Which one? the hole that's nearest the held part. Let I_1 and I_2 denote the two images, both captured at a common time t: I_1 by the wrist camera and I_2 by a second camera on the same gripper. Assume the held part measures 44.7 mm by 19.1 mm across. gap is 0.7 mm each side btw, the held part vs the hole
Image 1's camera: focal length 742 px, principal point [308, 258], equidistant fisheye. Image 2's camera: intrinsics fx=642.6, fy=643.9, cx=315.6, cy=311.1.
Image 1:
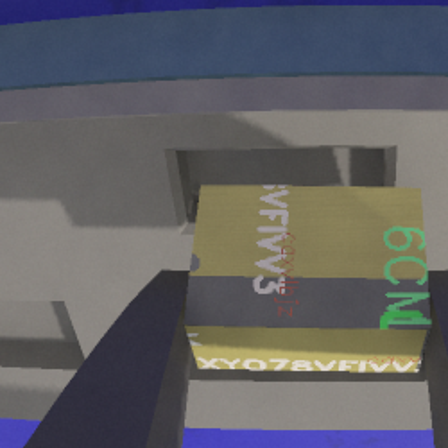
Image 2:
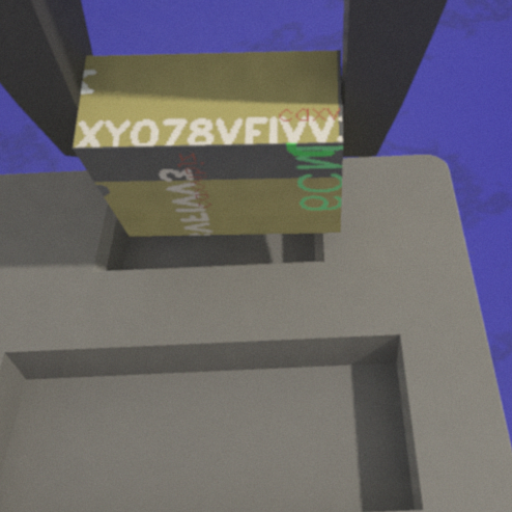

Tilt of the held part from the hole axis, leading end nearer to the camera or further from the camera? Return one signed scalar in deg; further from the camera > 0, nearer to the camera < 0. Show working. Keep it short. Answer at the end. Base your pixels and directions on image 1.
Leading end at [310, 213]
30 mm back along its center line: [307, 340]
If it were straight, that would be at [305, 315]
The difference has a component of 29.2 px further from the camera
At about 3.63 px/mm, that's 29.2 / 3.63 = 8.0 mm
Its tail end leans asin(8.0 / 30) = 15° that way, so its leading end points nearer to the camera
Final answer: -15
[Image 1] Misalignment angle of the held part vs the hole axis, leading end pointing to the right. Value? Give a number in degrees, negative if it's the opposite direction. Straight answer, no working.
-2
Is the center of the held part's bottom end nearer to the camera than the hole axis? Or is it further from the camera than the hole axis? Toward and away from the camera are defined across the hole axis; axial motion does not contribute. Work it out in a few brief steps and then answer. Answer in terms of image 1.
Image 1: leading end at [310, 213], hole at [282, 192]
Image 2: leading end at [236, 195], hole at [211, 225]
Let g be the gap along the axis, d the offset away from image 1's camera, and s the offset to the right in image 1
s ≈ 6.5 mm
In image 1 it looks 3.9 mm out along the axis: 0.6 g + 0.8 d - 0.03 s = 3.9
In image 2 it looks 5.3 mm out along the axis: 0.7 g - 0.67 d - 0.23 s = 5.3
Solving: g = 8.5 mm, d = -1.3 mm
Final answer: nearer
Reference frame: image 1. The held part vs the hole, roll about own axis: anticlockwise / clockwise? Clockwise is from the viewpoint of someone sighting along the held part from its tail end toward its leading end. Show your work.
Across its leading end, its midline runs from [206, 212] to [415, 215]
Matched to the hole, that would run from [206, 214] to [415, 213]
So it's rolled about 2° clockwise
Final answer: clockwise
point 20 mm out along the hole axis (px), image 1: [276, 251]
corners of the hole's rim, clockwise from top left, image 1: [174, 155], [387, 153], [384, 227], [186, 228]
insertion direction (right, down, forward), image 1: [0.03, -0.67, 0.75]
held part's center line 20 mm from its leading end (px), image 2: [221, 140]
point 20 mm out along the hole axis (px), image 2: [195, 156]
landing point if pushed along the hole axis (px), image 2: [241, 222]
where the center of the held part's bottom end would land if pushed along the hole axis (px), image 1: [311, 189]
